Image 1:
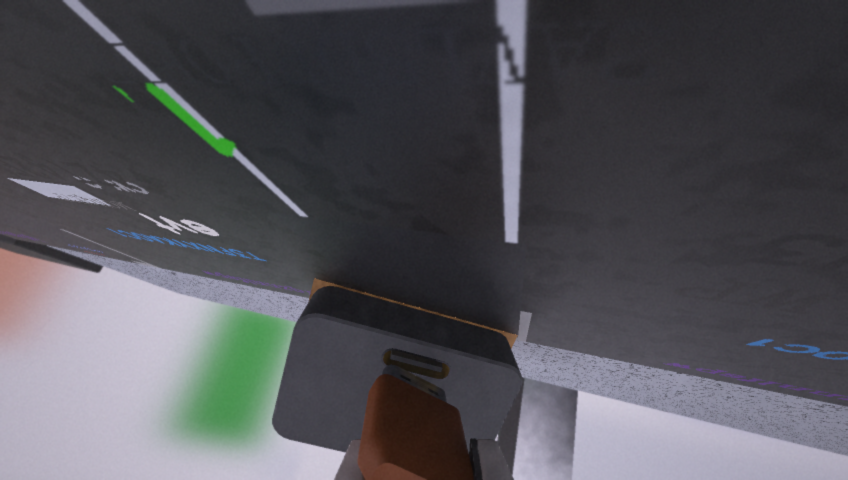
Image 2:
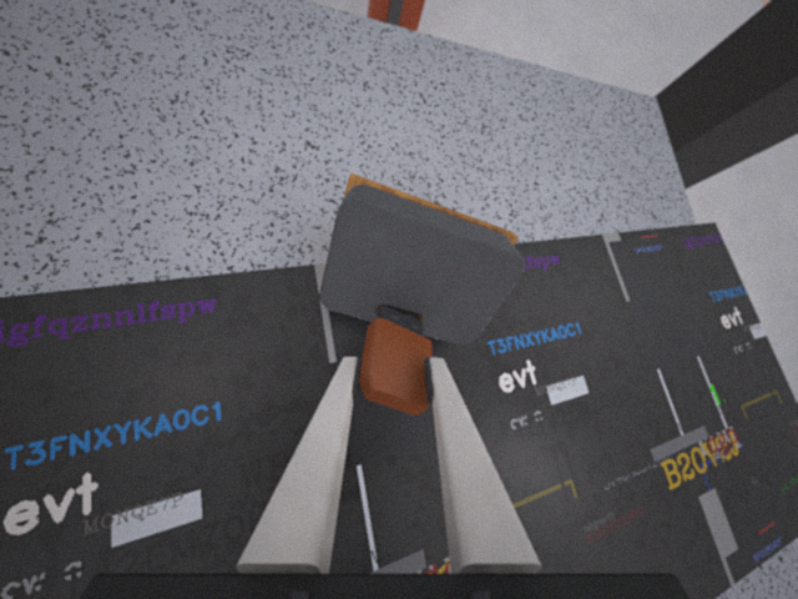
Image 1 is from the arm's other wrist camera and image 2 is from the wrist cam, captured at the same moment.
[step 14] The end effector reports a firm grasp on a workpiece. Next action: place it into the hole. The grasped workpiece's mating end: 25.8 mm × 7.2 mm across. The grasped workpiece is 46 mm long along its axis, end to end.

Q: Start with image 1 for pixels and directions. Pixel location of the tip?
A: [414, 384]
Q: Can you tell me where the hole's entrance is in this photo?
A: [416, 364]
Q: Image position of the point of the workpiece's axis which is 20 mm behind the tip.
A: [415, 421]
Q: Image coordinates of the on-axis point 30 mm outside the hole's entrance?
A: [415, 428]
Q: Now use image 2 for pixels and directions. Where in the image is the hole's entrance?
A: [399, 315]
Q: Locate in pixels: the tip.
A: [401, 318]
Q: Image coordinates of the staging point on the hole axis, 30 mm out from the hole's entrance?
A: [399, 356]
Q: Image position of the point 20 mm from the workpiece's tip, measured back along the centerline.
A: [399, 350]
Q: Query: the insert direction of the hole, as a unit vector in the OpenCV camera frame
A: [0.01, -0.58, 0.82]
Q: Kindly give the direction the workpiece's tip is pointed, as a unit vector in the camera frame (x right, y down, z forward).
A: [0.05, -0.68, 0.74]
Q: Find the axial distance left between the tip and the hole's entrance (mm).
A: 7 mm
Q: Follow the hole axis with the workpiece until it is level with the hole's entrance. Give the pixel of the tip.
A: [401, 310]
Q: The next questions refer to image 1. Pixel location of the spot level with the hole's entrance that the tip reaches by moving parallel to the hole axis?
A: [414, 372]
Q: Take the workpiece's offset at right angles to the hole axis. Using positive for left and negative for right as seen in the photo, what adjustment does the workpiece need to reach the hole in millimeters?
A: -1 mm
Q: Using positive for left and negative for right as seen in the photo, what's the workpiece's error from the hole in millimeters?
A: +1 mm
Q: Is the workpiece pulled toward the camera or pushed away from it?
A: pushed
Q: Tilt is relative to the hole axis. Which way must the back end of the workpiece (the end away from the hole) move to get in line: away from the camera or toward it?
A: Away from the camera
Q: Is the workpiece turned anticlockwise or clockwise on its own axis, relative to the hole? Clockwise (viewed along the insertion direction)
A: clockwise
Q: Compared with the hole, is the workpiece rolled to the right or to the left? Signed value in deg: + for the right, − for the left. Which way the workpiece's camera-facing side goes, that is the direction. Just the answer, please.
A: 13
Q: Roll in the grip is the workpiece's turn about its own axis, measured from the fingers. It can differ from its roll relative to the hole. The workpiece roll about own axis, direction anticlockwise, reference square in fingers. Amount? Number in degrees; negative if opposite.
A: -30
